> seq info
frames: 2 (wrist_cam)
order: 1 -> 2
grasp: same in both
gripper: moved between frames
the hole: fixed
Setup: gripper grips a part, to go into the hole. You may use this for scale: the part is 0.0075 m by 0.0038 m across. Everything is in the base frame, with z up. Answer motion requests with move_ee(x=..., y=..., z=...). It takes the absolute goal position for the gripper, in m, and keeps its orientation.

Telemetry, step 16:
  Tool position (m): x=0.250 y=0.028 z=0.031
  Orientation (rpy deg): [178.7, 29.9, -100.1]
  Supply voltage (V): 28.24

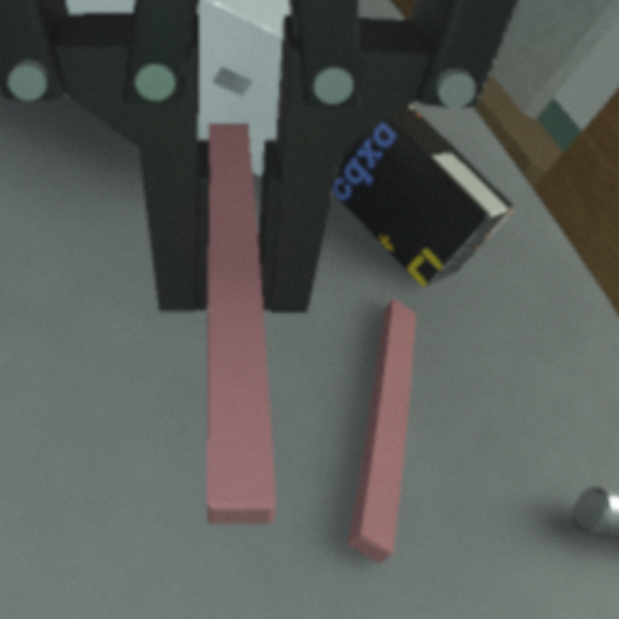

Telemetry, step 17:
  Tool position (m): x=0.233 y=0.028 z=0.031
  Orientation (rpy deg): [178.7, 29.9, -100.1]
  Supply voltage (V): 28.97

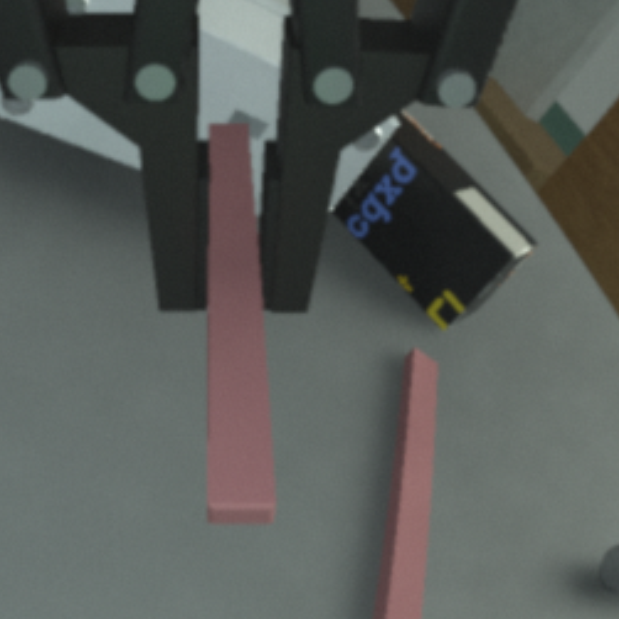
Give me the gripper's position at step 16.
x=0.250 y=0.028 z=0.031

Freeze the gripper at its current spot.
move_ee(x=0.233, y=0.028, z=0.031)

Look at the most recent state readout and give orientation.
[178.7, 29.9, -100.1]
